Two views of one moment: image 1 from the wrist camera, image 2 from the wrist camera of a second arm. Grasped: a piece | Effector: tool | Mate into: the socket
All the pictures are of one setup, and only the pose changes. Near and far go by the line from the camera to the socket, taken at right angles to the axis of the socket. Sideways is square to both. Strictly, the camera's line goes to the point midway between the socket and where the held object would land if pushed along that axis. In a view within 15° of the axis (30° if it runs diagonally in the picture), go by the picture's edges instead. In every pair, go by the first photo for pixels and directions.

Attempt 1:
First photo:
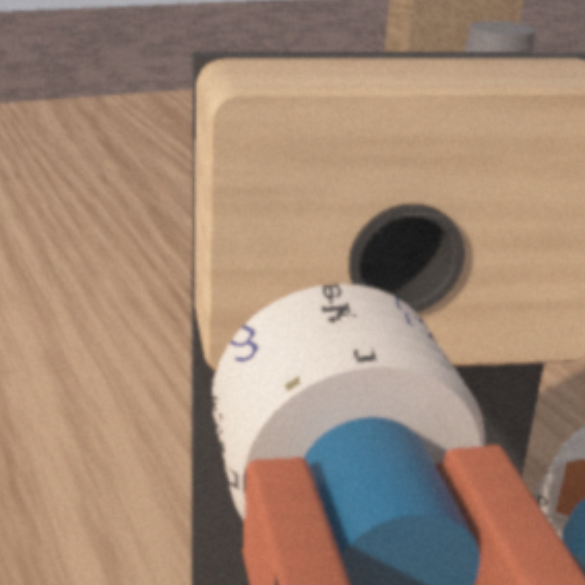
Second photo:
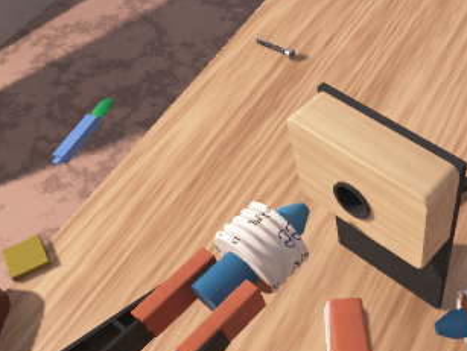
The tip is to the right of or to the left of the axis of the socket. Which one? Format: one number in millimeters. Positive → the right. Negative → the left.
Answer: -24.0

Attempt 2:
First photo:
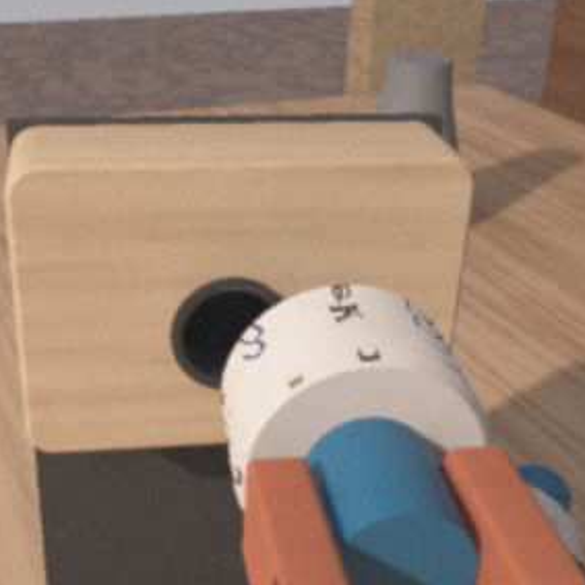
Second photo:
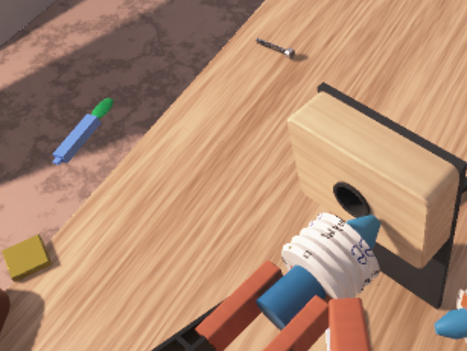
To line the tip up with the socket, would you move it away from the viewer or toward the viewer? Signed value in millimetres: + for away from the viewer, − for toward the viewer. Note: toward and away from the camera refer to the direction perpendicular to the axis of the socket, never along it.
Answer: -6.4
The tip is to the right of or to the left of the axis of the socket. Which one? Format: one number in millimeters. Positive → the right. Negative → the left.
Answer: 15.3

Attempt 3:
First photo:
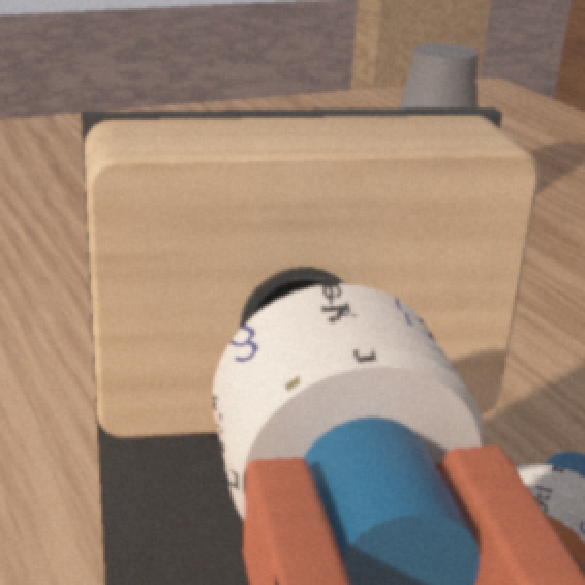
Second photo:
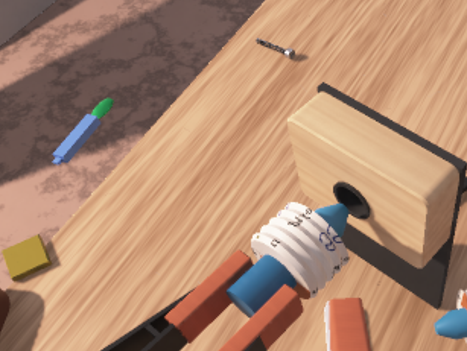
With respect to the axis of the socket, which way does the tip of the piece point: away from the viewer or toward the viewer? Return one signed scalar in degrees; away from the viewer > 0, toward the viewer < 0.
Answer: 0
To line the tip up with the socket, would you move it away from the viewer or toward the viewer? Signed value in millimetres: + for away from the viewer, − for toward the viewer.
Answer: 0.0
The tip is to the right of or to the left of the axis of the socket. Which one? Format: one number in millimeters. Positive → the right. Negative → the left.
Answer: 0.0

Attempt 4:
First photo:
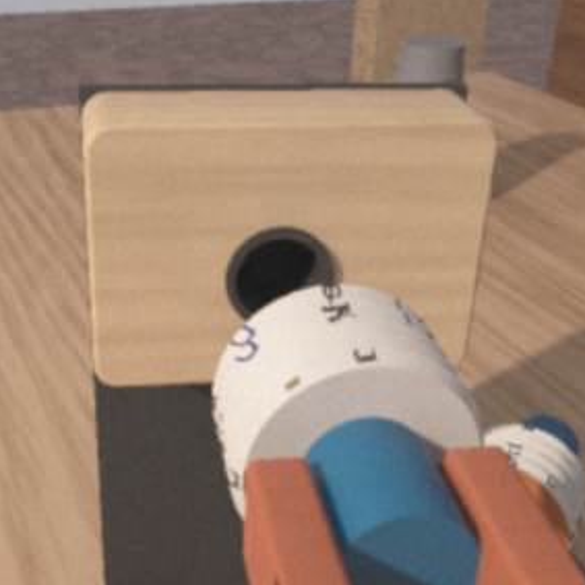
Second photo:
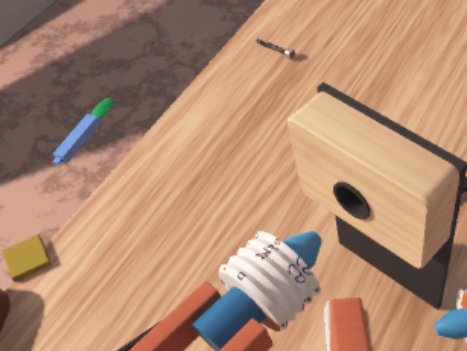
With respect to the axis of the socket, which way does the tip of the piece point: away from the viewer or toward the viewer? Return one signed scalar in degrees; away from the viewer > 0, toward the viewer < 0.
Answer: 0
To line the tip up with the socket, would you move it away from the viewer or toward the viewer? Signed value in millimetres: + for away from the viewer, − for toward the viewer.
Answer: -0.2
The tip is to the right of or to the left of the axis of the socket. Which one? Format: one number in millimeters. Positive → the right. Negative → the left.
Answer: 0.3
